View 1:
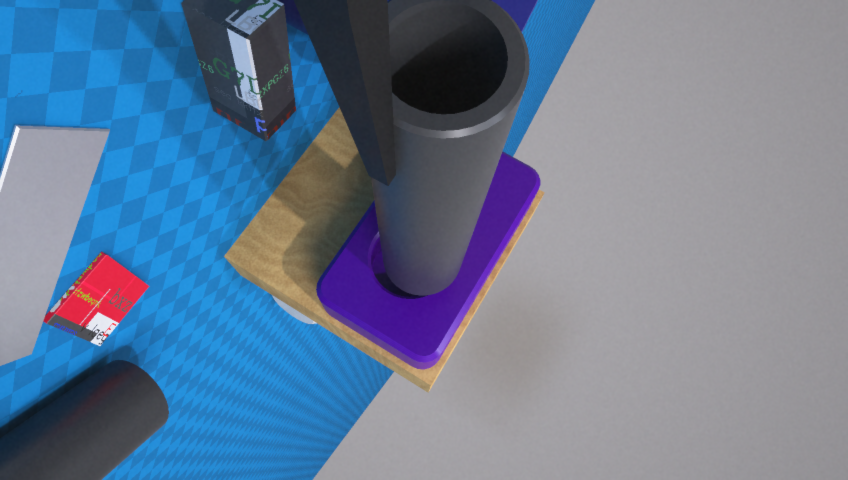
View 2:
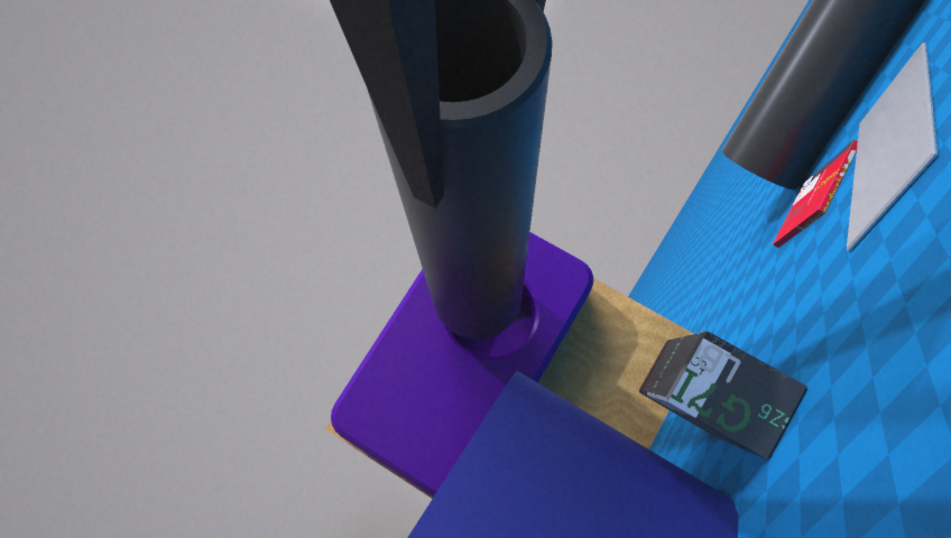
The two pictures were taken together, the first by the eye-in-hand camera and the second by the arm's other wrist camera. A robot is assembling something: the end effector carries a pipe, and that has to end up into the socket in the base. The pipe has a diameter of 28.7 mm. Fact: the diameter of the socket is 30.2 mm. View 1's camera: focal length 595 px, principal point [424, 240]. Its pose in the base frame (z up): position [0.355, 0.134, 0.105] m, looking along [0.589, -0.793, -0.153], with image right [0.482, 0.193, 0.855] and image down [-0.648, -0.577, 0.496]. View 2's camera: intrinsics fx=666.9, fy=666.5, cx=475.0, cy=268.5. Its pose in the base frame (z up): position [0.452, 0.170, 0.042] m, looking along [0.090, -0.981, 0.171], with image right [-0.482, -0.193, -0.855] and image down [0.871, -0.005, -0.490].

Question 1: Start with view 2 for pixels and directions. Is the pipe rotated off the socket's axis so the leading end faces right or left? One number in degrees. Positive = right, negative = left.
-0.2
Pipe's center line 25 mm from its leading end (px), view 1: [424, 236]
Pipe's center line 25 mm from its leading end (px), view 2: [475, 270]
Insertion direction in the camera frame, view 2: [0.03, 0.28, 0.96]
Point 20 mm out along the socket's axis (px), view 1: [410, 239]
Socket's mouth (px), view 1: [410, 257]
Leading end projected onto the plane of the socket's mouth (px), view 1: [421, 265]
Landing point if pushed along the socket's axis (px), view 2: [478, 303]
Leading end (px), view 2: [477, 296]
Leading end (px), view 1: [422, 256]
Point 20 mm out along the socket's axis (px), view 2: [490, 297]
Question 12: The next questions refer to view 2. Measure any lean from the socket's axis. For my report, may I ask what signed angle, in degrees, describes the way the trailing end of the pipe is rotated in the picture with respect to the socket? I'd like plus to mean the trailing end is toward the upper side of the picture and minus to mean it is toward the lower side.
+3.4°
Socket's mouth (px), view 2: [491, 311]
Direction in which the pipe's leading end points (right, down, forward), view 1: [-0.03, 0.29, 0.96]
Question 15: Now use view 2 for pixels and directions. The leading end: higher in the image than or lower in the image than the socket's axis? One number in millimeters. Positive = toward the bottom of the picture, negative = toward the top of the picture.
-3
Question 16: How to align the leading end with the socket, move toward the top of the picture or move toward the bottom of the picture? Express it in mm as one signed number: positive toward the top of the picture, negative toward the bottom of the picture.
-3
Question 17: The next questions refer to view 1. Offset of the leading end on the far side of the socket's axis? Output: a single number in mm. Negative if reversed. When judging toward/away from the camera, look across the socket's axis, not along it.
-3
